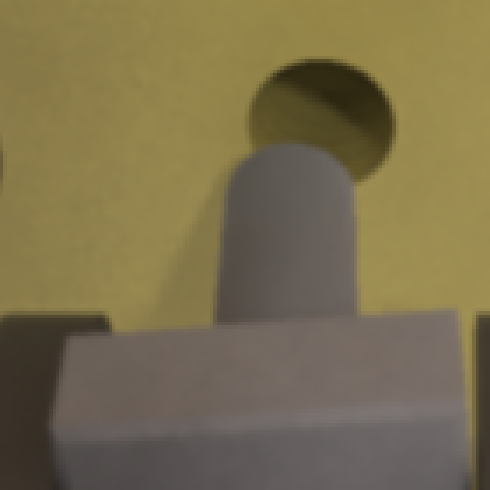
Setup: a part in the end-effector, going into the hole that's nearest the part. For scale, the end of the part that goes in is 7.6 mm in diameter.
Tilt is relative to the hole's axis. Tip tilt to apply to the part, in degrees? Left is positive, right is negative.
-3°
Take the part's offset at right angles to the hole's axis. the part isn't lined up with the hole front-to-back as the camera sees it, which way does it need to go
forward, toward the camera
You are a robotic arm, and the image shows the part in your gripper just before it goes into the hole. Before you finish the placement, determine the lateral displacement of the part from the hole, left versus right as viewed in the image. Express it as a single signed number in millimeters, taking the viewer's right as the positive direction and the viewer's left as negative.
-1.3 mm
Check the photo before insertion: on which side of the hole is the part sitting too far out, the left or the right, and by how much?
The left, 1.3 mm
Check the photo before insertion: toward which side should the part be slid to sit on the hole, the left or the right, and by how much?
The right, 1.3 mm
